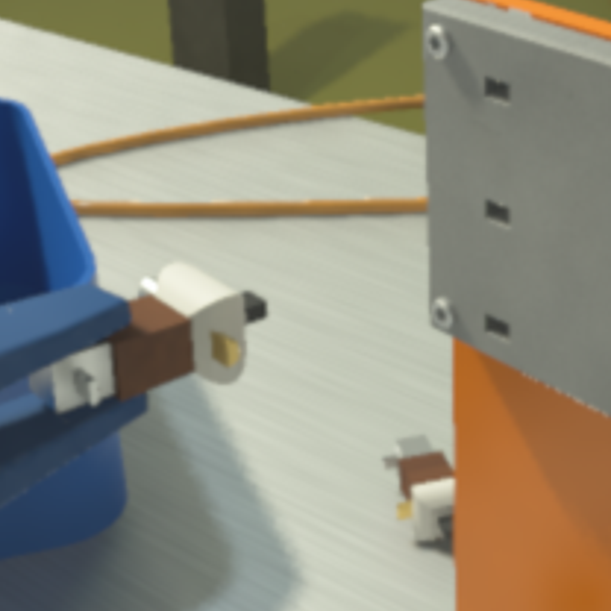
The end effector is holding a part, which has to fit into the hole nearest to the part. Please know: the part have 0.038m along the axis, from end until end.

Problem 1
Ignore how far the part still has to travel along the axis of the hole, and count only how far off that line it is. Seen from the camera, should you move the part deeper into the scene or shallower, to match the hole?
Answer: Shallower

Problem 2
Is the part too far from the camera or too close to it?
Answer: Too far from the camera, by 2 mm.

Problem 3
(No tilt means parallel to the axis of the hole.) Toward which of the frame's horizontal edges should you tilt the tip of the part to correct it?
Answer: Toward the top edge

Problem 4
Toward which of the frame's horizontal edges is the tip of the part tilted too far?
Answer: Toward the bottom edge

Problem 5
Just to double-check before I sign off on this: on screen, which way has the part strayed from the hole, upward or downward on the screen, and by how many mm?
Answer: Upward, 2 mm
